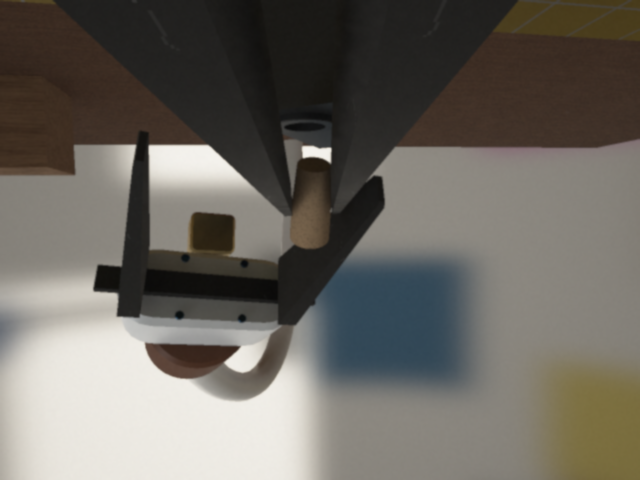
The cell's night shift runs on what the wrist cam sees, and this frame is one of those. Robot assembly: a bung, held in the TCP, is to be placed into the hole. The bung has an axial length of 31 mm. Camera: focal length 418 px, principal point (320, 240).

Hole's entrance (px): (304, 127)
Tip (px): (313, 164)
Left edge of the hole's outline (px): (283, 127)
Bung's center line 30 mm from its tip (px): (309, 234)
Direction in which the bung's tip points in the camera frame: [0.07, -0.79, -0.61]
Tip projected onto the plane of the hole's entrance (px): (312, 121)
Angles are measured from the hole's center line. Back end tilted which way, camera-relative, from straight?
Away from the camera.
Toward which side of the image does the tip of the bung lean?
Right
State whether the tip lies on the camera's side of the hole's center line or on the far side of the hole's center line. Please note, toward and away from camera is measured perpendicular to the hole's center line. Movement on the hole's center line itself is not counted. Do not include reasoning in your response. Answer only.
Camera's side
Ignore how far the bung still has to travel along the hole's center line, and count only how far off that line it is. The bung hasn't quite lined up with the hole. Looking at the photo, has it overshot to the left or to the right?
It has overshot to the right.
